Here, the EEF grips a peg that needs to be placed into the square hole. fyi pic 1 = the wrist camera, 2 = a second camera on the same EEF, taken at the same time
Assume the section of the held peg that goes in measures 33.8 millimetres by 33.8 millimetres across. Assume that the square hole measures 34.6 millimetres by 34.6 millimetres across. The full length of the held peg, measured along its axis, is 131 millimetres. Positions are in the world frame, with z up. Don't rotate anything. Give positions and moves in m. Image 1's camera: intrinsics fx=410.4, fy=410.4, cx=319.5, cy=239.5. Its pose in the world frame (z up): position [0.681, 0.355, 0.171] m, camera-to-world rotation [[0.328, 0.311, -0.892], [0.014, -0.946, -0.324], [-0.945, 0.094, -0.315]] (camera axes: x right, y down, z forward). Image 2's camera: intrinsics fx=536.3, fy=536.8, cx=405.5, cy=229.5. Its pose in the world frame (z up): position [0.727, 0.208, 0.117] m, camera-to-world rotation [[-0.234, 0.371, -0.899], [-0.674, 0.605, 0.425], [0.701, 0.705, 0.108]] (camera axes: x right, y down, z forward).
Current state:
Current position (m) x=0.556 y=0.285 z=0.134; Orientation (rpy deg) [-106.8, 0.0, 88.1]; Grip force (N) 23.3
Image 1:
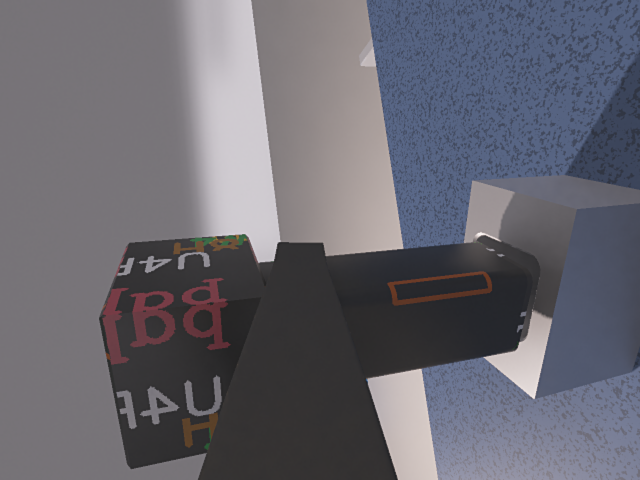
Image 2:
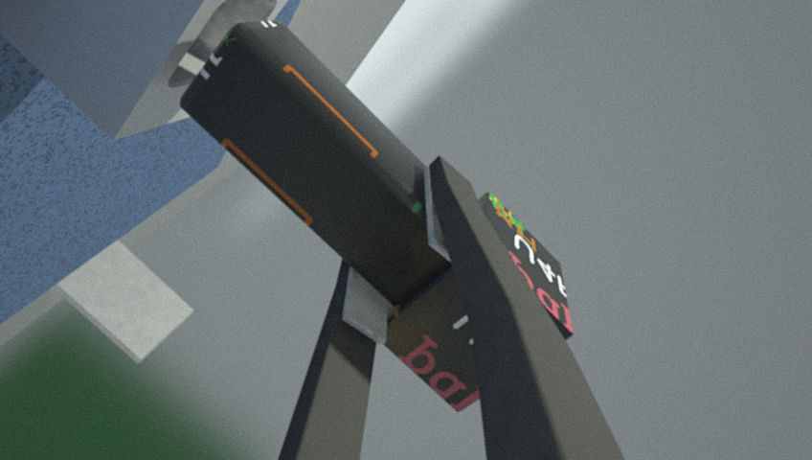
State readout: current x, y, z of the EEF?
x=0.556 y=0.285 z=0.134
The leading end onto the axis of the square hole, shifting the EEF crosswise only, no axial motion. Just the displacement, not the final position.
x=-0.007 y=0.000 z=0.000
